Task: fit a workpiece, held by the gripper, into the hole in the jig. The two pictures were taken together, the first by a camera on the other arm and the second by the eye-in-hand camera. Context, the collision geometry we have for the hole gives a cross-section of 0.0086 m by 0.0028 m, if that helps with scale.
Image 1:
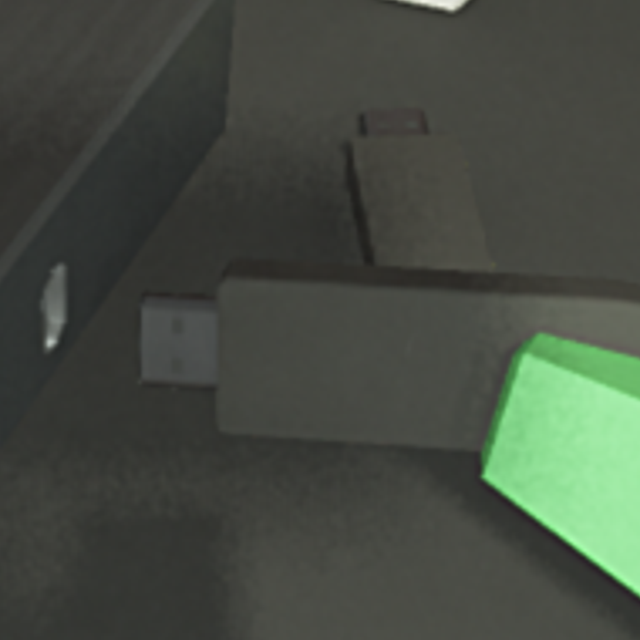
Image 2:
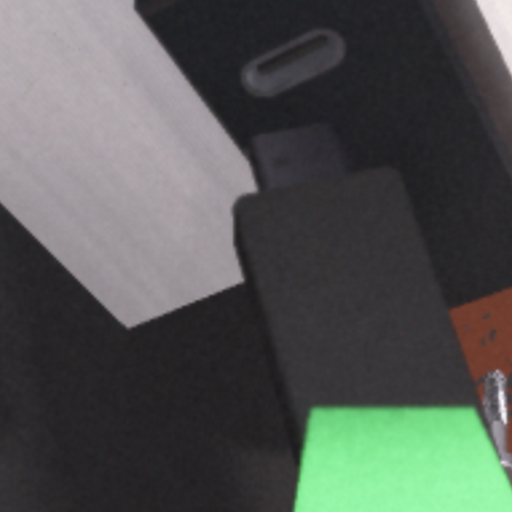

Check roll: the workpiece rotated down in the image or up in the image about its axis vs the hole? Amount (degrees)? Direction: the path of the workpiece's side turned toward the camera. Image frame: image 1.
up, 29.6 degrees
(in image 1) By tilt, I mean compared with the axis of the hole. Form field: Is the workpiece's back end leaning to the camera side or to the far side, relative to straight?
The back end leans 5.1° to the far side.
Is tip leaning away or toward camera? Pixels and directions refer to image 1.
toward
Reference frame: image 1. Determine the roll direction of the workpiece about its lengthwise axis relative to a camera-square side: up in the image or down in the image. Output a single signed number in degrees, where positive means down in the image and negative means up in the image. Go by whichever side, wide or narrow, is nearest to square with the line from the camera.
18.3
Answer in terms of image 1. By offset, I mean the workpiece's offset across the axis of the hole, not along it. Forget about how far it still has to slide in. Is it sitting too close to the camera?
No
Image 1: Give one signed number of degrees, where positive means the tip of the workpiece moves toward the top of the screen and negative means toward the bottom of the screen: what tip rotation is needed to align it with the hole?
17.8
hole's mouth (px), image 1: [53, 309]
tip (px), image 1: [141, 339]
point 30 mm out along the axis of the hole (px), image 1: [376, 438]
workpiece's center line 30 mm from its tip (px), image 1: [495, 361]
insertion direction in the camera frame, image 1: [-0.90, -0.32, 0.30]
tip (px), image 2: [291, 136]
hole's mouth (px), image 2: [292, 63]
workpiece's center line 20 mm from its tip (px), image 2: [355, 337]
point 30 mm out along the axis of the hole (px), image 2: [294, 322]
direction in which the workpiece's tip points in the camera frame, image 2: [-0.25, -0.90, 0.36]
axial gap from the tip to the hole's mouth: 8.0 mm
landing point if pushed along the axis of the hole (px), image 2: [291, 76]
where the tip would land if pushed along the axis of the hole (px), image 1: [60, 306]
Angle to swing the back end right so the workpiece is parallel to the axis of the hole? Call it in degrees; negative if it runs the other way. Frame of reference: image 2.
-14.3
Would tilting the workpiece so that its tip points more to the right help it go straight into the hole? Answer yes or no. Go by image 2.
yes
